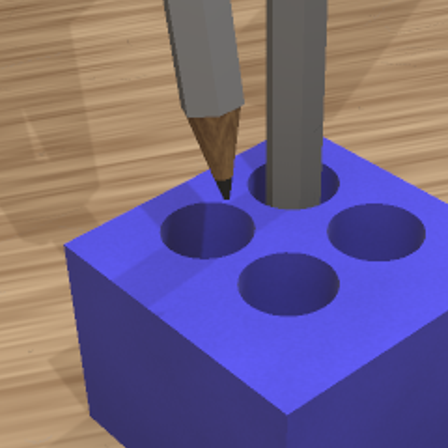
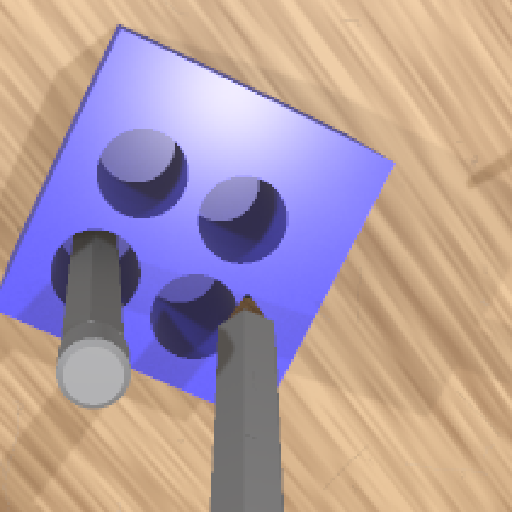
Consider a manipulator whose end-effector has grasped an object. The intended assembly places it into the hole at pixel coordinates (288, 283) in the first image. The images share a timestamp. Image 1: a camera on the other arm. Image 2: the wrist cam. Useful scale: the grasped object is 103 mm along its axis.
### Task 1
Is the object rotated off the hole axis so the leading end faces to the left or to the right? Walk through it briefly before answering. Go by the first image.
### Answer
Leading end at (226, 198)
20 mm back along its center line: (209, 83)
If it were straight, that would be at (223, 92)
The difference has a component of 14.9 px to the left
At about 6.35 px/mm, that's 14.9 / 6.35 = 2.3 mm
Its tail end leans asin(2.3 / 20) = 7° that way, so its leading end points to the right
=> right

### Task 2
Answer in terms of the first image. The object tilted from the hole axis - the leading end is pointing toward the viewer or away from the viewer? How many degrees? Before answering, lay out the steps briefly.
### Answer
Leading end at (226, 198)
20 mm back along its center line: (209, 83)
If it were straight, that would be at (223, 92)
The difference has a component of 11.4 px away from the viewer
At about 3.22 px/mm, that's 11.4 / 3.22 = 3.5 mm
Its tail end leans asin(3.5 / 20) = 10° that way, so its leading end points toward the viewer
=> toward, 10°

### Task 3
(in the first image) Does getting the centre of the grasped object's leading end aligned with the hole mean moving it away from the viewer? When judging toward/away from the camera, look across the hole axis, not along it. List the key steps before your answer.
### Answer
The first image: leading end at (226, 198), hole at (288, 283)
The second image: leading end at (247, 296), hole at (243, 220)
Let g be the gap along the axis, d the offset away from the first image's camera, and s the offset to the right in the first image
s ≈ -10.3 mm
In the first image it looks 14.2 mm out along the axis: 0.78 g + 0.63 d + 0.02 s = 14.2
In the second image it looks -6.7 mm across the axis (right is positive): -0.99 d + 0.16 s = -6.7
Solving: g = 14.3 mm, d = 5.1 mm
=> no

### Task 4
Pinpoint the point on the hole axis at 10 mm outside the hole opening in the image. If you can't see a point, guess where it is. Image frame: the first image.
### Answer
(288, 236)

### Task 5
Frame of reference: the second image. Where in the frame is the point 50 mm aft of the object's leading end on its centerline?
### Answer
(247, 444)

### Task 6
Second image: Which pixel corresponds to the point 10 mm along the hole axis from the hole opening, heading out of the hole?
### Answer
(249, 230)

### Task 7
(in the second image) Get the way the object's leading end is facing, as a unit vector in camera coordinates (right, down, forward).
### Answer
[0.00, -0.48, 0.87]

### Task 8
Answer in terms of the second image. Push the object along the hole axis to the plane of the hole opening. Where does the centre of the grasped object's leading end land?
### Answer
(238, 277)

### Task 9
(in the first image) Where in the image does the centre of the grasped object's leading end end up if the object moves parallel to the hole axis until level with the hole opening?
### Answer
(228, 266)
